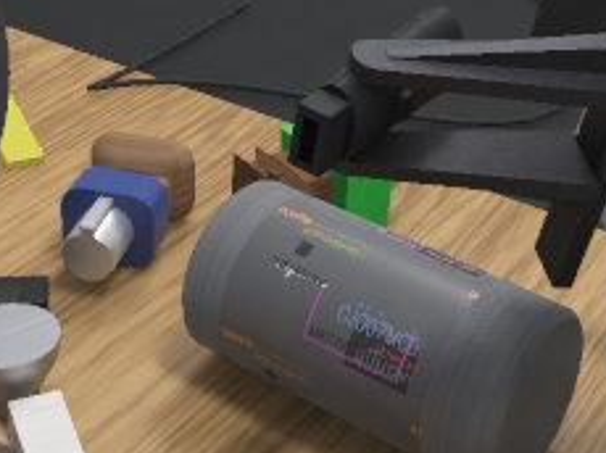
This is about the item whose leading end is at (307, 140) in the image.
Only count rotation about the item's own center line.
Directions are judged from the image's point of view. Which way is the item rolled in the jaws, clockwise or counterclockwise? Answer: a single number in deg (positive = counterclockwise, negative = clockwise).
4

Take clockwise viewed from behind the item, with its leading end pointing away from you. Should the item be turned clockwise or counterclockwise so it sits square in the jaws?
Counterclockwise

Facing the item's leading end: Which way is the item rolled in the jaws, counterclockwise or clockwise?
Counterclockwise
